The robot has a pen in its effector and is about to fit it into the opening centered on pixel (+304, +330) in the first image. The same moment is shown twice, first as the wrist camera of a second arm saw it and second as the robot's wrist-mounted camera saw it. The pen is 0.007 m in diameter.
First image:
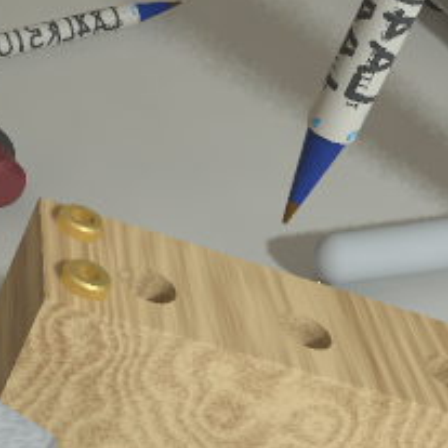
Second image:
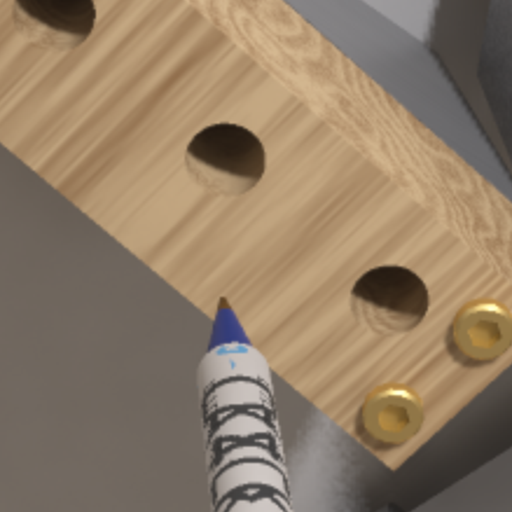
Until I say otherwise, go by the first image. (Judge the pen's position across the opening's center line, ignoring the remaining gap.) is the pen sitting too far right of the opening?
no

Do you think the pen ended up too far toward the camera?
No

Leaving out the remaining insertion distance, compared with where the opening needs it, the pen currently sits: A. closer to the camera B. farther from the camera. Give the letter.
B

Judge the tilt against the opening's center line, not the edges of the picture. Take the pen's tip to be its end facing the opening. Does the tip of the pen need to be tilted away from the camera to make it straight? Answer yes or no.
no

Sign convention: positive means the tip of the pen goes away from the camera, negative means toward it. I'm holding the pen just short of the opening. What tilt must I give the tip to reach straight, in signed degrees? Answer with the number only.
-4

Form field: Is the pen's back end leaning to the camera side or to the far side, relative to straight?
The back end leans 4° to the camera side.

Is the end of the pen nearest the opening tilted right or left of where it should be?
right
